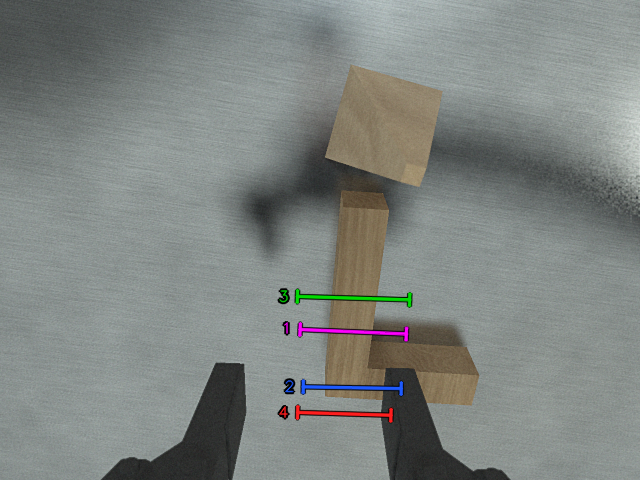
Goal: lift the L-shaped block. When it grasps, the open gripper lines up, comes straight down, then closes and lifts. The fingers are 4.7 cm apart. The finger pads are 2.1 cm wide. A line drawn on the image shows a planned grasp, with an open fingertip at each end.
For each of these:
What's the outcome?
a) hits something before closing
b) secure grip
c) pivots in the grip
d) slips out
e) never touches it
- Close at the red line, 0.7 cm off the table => e
